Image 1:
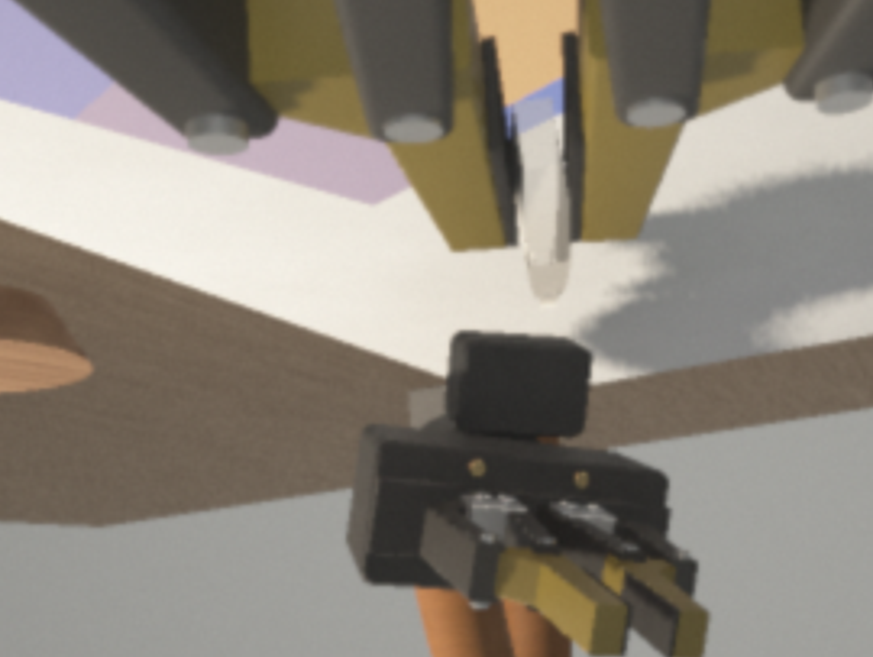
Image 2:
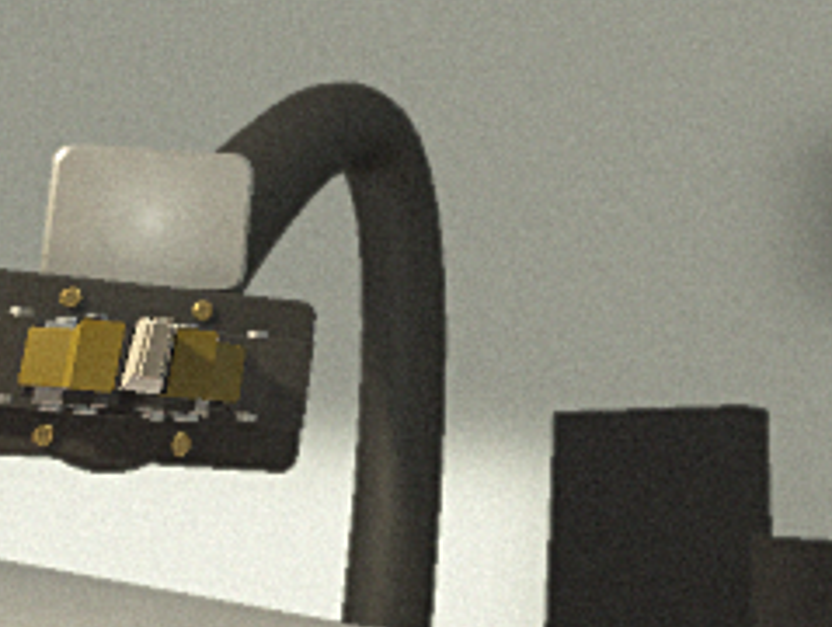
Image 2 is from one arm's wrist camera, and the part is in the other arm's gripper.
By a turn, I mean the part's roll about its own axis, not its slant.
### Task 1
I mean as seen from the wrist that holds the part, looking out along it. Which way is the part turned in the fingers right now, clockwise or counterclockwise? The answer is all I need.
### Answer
counterclockwise
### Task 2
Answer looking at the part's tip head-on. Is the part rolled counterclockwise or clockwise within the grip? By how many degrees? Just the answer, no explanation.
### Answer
5° clockwise
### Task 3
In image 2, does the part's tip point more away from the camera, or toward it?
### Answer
toward
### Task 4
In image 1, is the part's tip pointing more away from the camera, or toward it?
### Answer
away
